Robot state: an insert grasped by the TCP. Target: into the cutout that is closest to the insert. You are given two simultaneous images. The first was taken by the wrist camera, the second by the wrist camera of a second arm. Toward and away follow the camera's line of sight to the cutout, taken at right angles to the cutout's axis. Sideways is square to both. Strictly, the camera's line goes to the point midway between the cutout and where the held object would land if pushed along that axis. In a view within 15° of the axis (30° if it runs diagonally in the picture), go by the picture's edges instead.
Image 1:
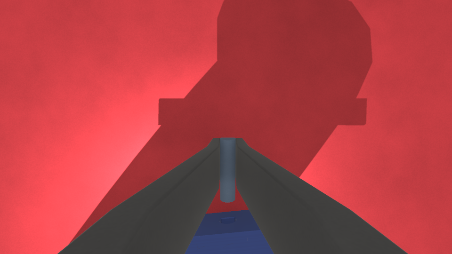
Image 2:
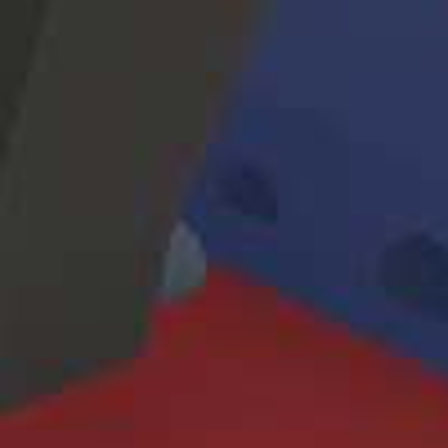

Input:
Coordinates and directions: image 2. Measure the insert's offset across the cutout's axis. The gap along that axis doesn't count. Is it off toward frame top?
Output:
No
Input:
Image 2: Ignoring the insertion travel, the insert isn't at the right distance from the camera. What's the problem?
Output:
It's too far from the camera.
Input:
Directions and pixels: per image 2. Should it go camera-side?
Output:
Yes.
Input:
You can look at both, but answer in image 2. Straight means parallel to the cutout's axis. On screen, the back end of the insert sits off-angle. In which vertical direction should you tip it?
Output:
Down
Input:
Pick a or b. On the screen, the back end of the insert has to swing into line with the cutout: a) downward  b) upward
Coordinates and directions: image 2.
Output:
a
